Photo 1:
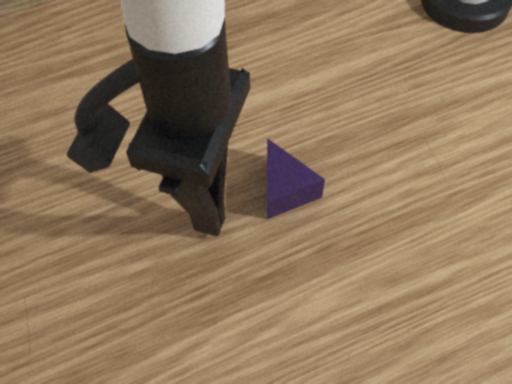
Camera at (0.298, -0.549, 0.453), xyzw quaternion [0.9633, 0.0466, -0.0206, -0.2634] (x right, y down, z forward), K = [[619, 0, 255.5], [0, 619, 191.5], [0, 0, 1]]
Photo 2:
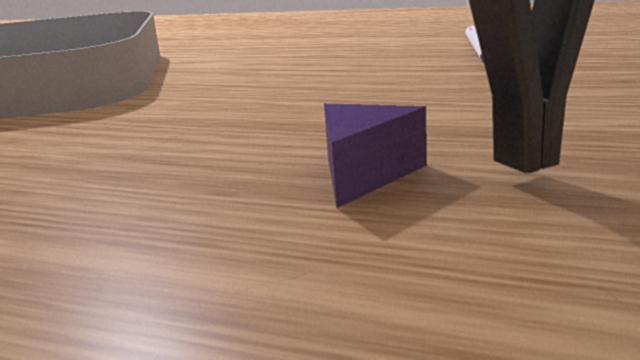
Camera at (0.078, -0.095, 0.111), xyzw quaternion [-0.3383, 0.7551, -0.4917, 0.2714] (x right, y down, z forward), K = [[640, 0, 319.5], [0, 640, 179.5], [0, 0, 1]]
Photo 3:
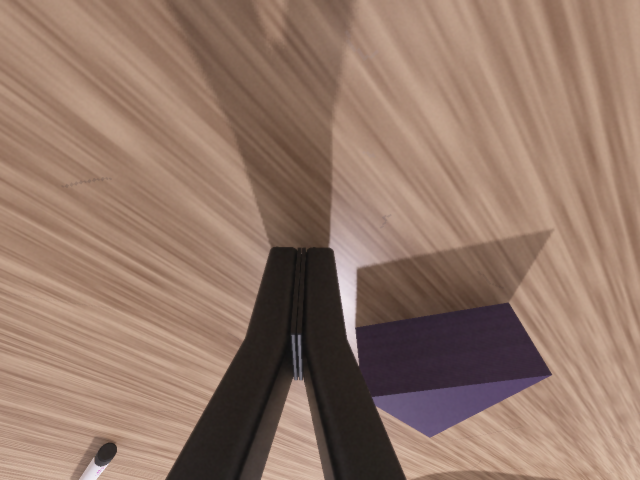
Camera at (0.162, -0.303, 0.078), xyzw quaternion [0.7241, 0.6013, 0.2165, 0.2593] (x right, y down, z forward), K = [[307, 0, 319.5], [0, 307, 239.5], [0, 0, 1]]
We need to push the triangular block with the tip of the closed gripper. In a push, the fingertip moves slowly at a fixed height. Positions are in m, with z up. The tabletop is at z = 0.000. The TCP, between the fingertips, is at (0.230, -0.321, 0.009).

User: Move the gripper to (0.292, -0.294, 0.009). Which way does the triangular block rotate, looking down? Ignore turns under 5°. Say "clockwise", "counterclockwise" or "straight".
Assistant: counterclockwise

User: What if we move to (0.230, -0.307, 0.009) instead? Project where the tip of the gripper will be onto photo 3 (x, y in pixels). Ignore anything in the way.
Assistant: (346, 267)

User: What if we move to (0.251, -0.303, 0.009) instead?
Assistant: (364, 307)

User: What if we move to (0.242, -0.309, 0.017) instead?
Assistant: (346, 312)
